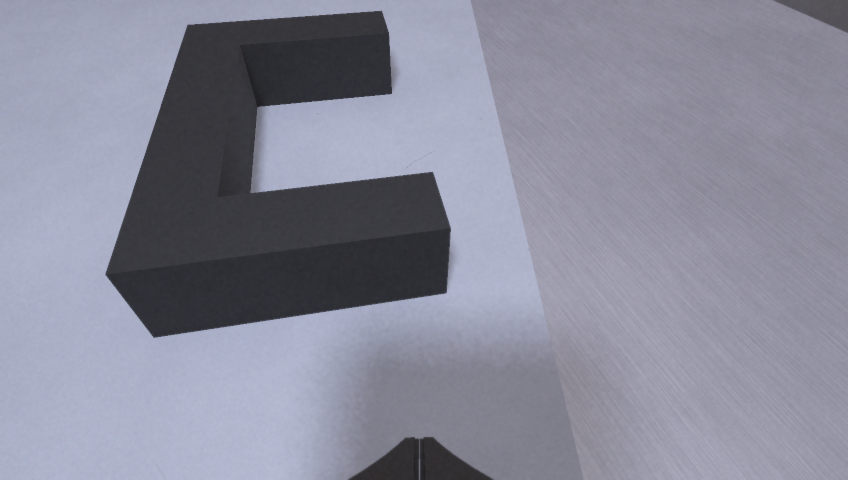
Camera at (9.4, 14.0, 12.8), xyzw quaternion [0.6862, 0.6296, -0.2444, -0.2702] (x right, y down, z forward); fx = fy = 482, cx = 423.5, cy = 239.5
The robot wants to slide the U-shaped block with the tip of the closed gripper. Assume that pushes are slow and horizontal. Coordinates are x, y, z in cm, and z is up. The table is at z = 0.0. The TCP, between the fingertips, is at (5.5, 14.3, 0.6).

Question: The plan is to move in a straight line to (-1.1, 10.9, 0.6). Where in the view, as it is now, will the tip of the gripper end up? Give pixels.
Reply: (298, 262)

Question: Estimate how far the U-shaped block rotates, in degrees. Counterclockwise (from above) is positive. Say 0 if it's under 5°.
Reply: 0

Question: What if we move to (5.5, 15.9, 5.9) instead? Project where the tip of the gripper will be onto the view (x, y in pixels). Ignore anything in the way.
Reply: (512, 343)

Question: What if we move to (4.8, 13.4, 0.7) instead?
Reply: (379, 437)
